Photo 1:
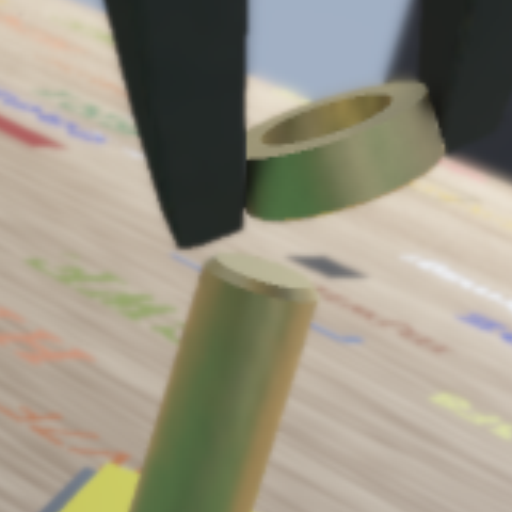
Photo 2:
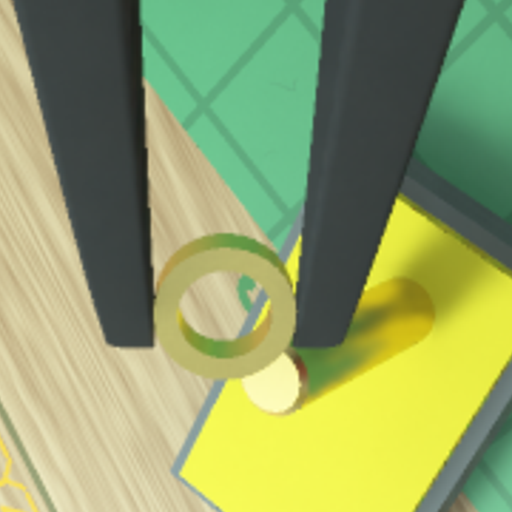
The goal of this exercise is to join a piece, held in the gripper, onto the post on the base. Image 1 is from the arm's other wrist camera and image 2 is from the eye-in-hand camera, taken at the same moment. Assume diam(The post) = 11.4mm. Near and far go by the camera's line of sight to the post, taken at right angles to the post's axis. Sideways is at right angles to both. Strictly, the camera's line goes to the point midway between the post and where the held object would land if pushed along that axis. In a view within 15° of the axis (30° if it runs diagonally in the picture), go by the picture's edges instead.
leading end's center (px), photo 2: (224, 298)
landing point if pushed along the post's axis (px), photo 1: (303, 319)
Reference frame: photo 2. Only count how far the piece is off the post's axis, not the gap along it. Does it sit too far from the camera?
No.
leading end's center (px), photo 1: (346, 182)
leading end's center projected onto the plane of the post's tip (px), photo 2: (275, 277)
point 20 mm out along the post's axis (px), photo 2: (188, 421)
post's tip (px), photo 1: (264, 270)
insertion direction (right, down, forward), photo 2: [0.56, -0.25, 0.79]
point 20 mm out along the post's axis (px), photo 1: (326, 66)
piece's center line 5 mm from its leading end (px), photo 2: (224, 312)
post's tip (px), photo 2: (270, 379)
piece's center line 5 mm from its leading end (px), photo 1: (329, 128)
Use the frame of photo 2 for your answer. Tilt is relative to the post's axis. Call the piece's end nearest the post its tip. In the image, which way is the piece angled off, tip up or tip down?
Tip up
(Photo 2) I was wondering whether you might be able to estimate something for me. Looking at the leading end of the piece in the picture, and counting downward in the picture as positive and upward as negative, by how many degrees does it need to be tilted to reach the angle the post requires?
+21.9°
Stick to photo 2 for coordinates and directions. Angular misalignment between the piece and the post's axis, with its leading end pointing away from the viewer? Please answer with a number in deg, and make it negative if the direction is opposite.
+27.4
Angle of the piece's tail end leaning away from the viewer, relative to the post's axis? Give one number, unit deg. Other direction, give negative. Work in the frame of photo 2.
-27.4
